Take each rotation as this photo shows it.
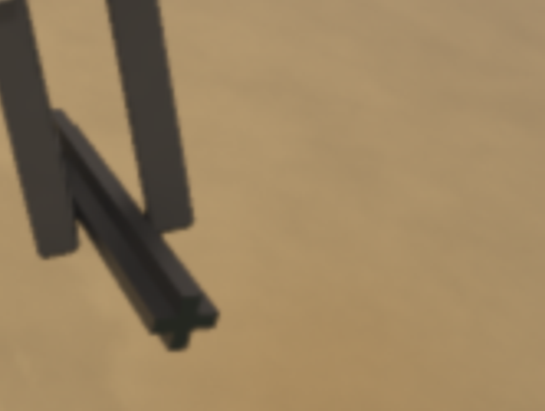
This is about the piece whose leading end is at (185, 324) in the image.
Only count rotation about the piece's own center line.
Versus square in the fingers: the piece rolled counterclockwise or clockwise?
Clockwise

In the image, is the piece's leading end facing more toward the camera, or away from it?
Toward

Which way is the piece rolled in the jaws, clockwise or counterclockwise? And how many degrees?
20° clockwise
